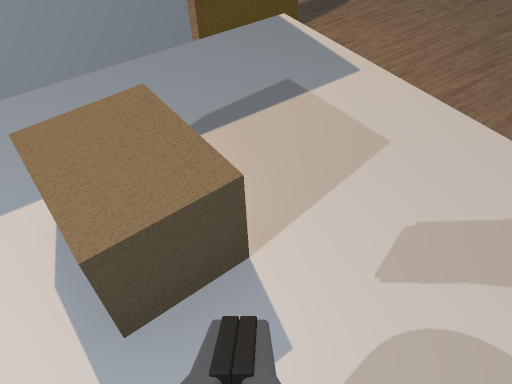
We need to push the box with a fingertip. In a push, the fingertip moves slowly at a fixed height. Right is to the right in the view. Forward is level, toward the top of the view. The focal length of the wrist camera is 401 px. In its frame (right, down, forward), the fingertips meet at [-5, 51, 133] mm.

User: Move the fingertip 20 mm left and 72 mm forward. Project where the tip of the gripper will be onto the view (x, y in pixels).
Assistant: [201, 189]

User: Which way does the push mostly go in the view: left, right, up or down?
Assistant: up

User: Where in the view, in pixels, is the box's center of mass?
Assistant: [134, 198]

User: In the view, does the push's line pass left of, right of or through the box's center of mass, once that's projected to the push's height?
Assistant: Right of it

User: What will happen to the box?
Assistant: It slides, and turns counterclockwise by about 10° (seen from above).
